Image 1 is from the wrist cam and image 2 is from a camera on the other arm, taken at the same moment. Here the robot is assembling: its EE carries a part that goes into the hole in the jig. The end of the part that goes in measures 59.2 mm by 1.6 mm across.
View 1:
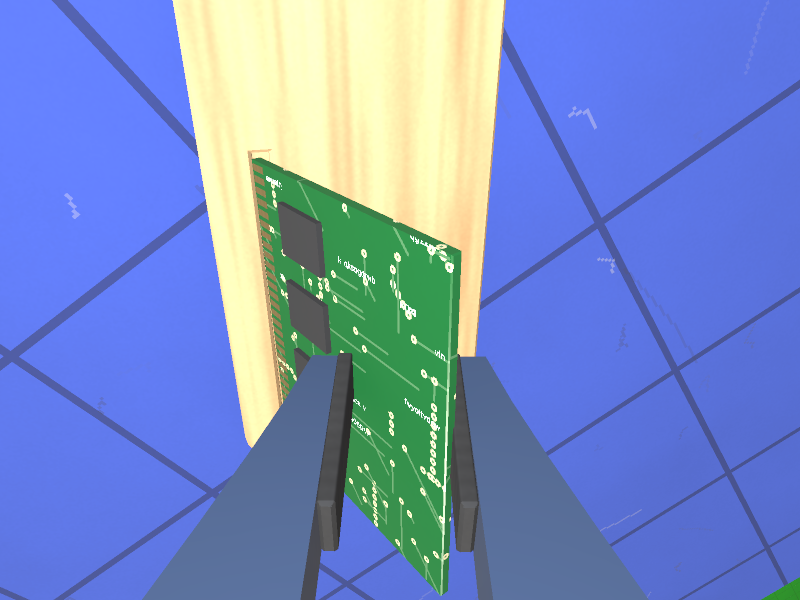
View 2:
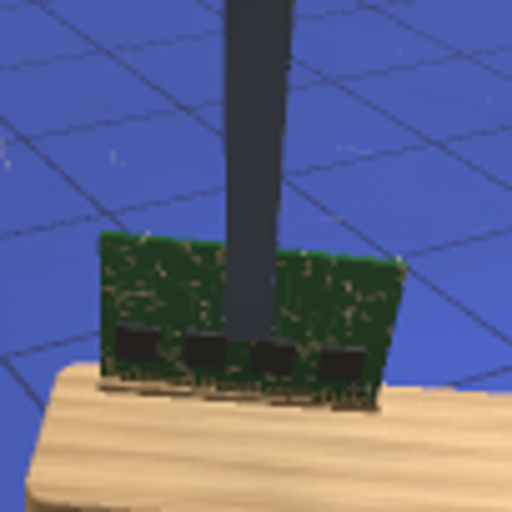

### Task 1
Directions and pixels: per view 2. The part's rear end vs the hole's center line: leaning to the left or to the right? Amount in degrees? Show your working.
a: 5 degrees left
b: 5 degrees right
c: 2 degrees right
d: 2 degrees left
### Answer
Leading end at (237, 389)
10 mm back along its center line: (240, 364)
If it were straight, that would be at (240, 350)
The difference has a component of 1.3 px to the right
At about 4.75 px/mm, that's 1.3 / 4.75 = 0.3 mm
Its rear end leans asin(0.3 / 10) = 2° that way, so its leading end points to the left
So: c
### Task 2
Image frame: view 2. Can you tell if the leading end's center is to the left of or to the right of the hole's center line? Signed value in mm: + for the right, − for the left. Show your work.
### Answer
Leading end at (237, 389), hole at (236, 397)
Gap along the axis ≈ 1.5 mm
Pushed straight in, it lands at (237, 395)
Its miss has a component of 0.5 px to the right
Scale that way ≈ 4.66 px/mm
Offset = 0.5 / 4.66 = 0.1 mm
So: 0.1
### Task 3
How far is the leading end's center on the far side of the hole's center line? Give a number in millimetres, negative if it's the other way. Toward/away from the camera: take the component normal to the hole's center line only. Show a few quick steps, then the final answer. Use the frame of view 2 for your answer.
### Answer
View 2: leading end at (237, 389), hole at (236, 397)
View 1: leading end at (274, 309), hole at (277, 305)
Let g be the gap along the axis, d the offset away from view 2's camera, and s the offset to the right in view 2
s ≈ 0.1 mm
In view 2 it looks 1.6 mm out along the axis: 0.84 g + 0.54 d = 1.6
In view 1 it looks -0.7 mm across the axis (right is positive): -1.0 d - 0.02 s = -0.7
Solving: g = 1.5 mm, d = 0.7 mm
So: 0.7
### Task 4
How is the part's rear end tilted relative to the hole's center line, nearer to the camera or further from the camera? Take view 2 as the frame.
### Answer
Nearer
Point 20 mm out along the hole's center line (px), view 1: (284, 366)
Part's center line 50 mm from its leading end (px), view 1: (448, 451)
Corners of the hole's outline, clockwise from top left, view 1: (251, 153), (269, 152), (297, 422), (284, 424)
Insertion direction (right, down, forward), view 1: [-0.23, -0.50, 0.84]
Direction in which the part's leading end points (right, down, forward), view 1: [-0.61, -0.37, 0.69]
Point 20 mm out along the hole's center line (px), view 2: (241, 316)
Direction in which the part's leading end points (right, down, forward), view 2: [-0.02, 0.64, 0.77]
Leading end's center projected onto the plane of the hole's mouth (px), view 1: (274, 305)
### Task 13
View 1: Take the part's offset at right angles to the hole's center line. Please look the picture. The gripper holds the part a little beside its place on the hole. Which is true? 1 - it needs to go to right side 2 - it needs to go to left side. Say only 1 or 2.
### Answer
1
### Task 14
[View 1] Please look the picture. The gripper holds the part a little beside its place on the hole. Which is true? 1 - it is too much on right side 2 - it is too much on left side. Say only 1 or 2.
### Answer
2
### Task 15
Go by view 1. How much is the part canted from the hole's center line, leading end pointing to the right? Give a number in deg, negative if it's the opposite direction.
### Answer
-25
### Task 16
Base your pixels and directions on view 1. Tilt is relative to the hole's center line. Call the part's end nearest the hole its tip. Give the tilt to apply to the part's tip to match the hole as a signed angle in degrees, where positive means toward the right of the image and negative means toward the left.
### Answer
+25°
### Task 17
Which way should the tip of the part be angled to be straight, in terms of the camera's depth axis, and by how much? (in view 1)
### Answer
Toward the camera, 2°
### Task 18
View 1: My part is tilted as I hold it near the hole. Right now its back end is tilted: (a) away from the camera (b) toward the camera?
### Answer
b
